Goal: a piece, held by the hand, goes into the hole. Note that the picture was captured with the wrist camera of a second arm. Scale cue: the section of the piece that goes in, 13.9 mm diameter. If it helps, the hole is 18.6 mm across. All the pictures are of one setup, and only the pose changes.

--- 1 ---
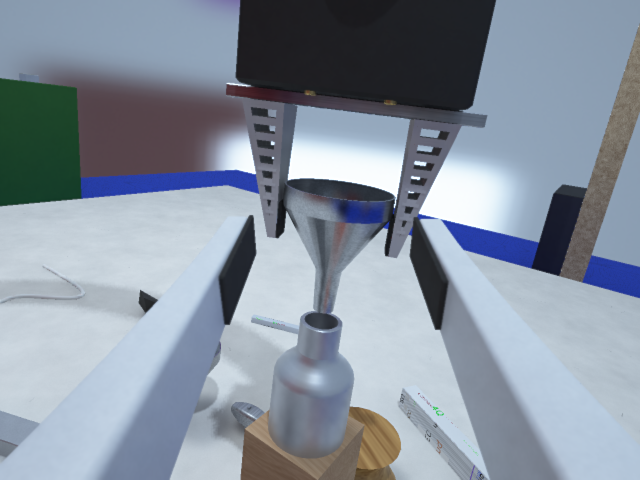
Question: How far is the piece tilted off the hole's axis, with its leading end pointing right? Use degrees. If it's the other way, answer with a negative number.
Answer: 0
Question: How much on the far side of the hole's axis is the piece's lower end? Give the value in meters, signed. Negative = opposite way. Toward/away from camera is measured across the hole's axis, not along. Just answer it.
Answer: 0.0000
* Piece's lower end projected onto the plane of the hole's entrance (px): (321, 320)
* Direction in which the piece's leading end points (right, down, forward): [-0.12, 0.95, 0.28]

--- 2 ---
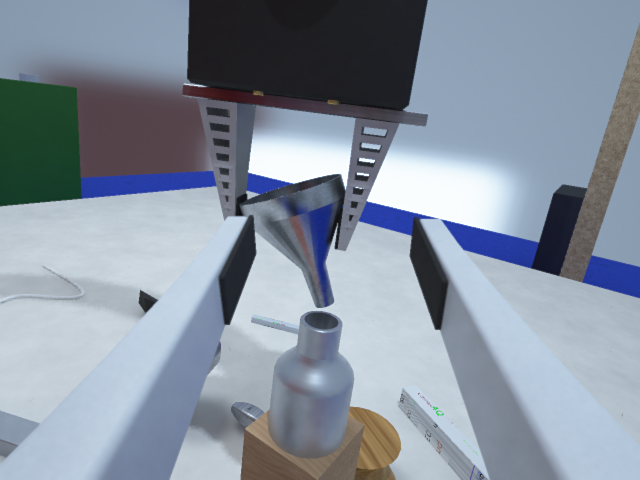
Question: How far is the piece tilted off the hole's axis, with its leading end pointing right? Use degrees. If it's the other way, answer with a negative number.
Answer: +23
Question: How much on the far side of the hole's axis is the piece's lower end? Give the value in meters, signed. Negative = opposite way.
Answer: +0.0052
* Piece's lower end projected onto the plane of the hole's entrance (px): (323, 316)
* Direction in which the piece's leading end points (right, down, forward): [0.28, 0.94, 0.21]

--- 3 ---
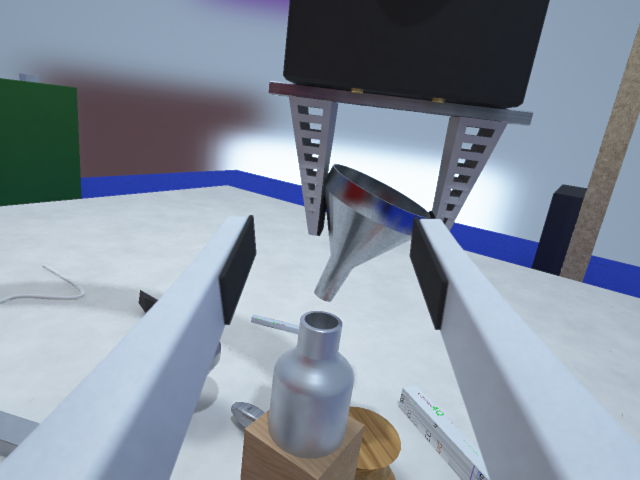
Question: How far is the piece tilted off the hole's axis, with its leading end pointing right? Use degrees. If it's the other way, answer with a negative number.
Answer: -19
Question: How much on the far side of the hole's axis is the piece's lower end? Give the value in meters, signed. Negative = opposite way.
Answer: +0.0045
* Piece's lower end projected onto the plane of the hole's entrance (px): (320, 316)
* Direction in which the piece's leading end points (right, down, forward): [-0.44, 0.84, 0.31]

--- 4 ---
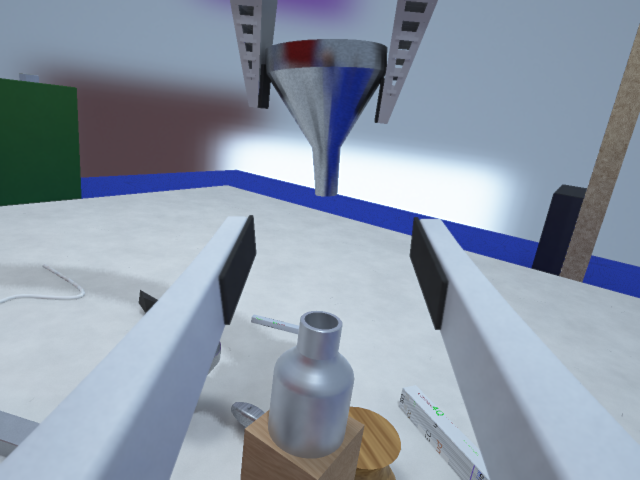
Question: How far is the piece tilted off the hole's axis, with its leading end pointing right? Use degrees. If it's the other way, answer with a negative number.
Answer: +8
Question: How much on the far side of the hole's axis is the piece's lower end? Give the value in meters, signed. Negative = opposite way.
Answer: +0.0003
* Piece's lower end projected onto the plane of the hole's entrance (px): (310, 318)
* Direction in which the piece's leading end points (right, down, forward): [0.01, 0.96, 0.27]

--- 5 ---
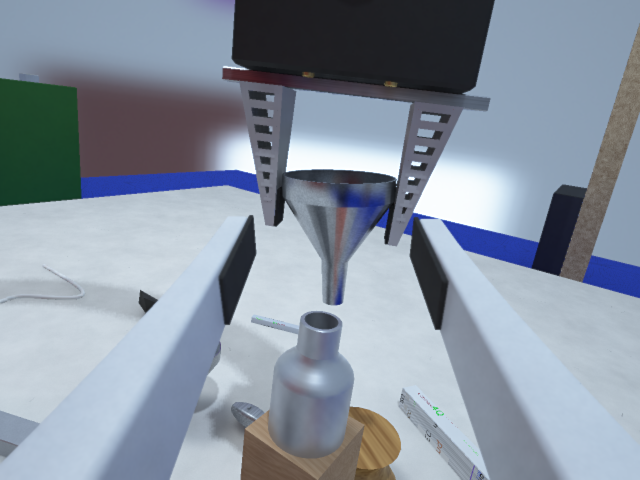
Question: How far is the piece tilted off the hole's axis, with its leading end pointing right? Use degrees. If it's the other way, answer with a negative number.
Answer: +5
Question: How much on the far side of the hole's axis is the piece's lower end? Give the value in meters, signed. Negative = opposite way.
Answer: -0.0034
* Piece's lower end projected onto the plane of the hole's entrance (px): (329, 324)
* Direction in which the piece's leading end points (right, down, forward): [-0.03, 0.96, 0.27]

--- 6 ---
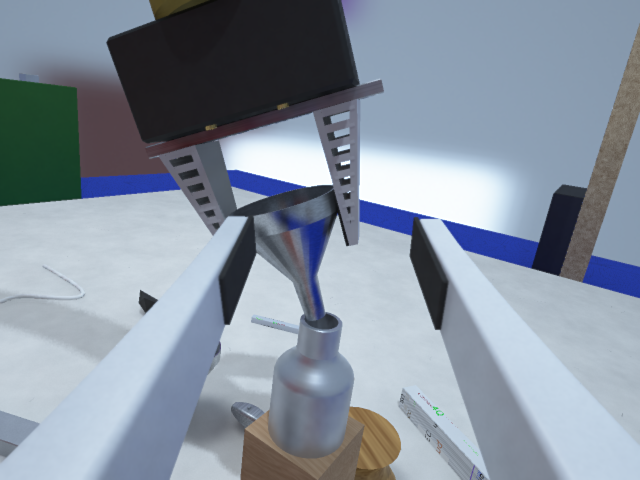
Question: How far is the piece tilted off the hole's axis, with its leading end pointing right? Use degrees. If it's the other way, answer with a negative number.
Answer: +22
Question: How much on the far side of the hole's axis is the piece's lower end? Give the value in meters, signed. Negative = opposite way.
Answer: 0.0000
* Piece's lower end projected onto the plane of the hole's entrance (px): (315, 319)
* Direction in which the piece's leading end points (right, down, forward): [0.26, 0.93, 0.25]

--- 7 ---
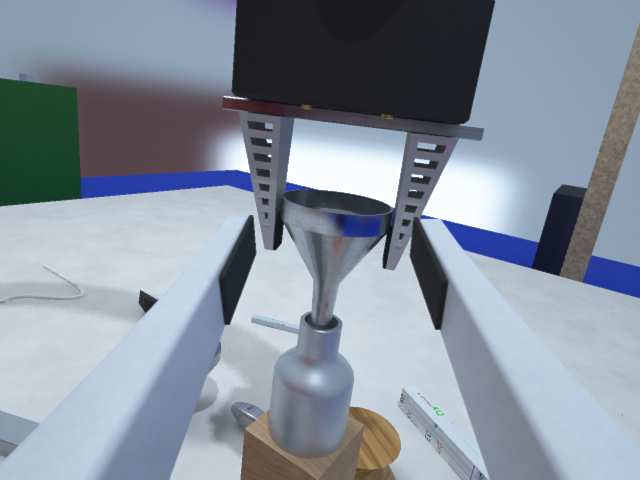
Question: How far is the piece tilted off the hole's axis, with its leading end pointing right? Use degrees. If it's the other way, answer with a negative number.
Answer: 0
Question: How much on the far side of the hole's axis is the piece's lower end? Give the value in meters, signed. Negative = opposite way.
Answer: -0.0022
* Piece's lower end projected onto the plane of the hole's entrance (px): (320, 322)
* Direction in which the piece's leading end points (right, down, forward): [-0.12, 0.95, 0.28]

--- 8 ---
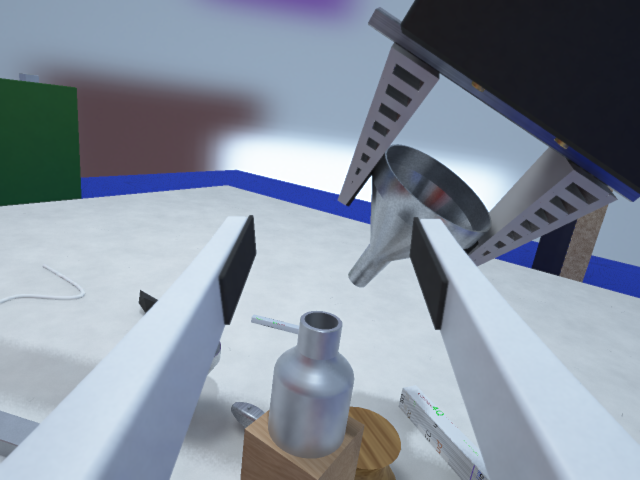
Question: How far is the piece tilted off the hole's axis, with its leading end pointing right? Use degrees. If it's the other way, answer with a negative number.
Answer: -24
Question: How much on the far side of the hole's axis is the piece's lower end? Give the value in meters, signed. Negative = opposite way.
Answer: -0.0007
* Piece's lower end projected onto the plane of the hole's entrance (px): (349, 326)
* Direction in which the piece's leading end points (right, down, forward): [-0.47, 0.67, 0.58]
